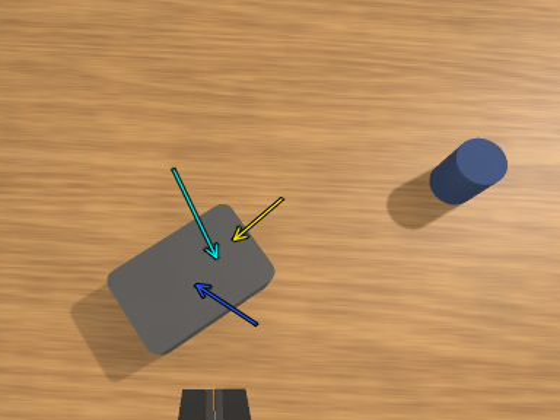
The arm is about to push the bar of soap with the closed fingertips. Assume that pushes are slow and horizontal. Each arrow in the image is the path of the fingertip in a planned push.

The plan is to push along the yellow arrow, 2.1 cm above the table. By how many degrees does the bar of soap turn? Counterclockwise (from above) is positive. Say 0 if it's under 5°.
0
